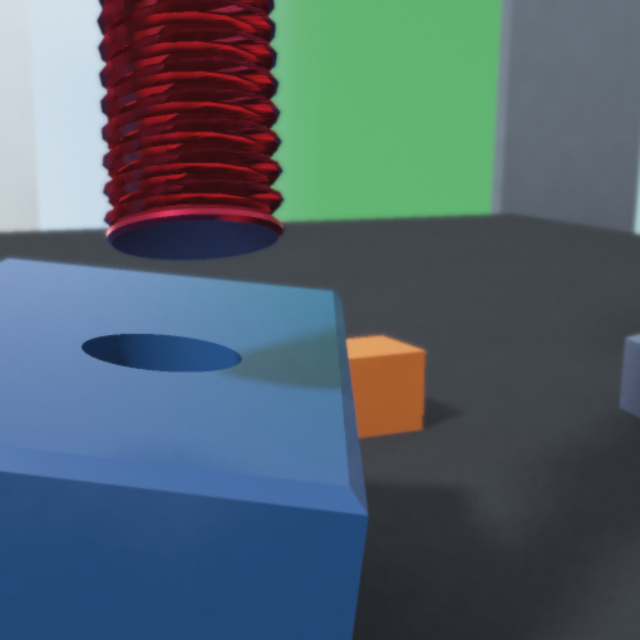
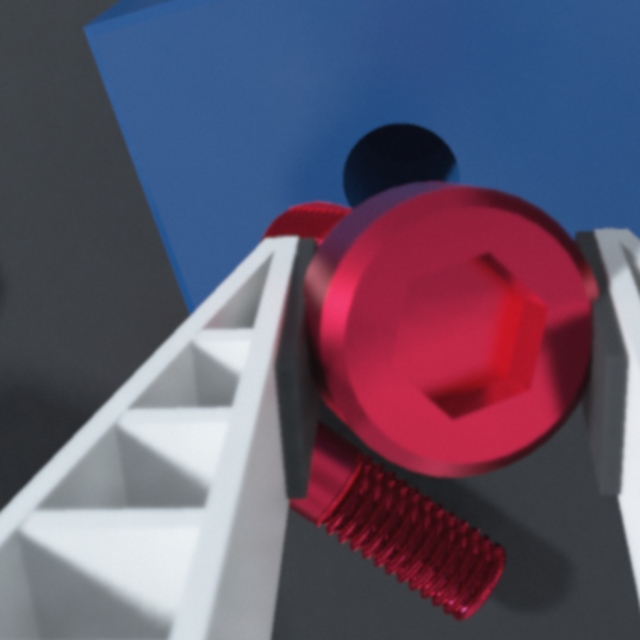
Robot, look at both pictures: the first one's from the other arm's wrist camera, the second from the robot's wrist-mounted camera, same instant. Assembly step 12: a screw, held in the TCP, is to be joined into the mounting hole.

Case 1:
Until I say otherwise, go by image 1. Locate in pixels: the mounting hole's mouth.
[162, 351]
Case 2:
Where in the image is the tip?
[195, 241]
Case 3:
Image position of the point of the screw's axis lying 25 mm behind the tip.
[186, 21]
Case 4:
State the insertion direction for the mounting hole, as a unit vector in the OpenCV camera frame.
[-0.08, 0.97, 0.25]
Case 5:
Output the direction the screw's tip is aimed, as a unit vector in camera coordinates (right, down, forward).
[0.04, 0.99, -0.11]
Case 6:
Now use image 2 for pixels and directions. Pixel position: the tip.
[314, 260]
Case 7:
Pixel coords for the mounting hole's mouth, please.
[401, 180]
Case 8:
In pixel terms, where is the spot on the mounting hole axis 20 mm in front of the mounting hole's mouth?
[399, 216]
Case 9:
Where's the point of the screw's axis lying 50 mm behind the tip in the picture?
[392, 298]
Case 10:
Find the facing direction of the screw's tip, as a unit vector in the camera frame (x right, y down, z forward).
[-0.23, -0.12, 0.96]
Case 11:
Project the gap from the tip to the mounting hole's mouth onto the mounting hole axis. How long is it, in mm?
16 mm
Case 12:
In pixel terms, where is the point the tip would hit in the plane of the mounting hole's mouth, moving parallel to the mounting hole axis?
[321, 228]
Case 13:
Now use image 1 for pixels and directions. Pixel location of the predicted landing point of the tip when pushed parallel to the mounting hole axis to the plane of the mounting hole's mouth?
[183, 386]
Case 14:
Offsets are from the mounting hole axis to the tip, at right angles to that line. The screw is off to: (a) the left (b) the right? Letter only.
b
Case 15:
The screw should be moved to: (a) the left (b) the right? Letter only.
a
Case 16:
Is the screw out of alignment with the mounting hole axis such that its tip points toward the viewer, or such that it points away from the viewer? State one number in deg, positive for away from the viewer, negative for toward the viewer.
-20.8
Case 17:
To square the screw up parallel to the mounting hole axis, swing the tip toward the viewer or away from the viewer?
Away
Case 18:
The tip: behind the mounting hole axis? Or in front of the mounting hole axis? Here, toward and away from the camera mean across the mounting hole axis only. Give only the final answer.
In front
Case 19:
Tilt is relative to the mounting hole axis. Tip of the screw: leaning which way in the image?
Right
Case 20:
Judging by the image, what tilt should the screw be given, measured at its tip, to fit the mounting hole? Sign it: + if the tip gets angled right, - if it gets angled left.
-6.7°
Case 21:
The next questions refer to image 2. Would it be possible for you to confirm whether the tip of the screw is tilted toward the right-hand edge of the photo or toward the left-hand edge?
It is tilted toward the left-hand edge.
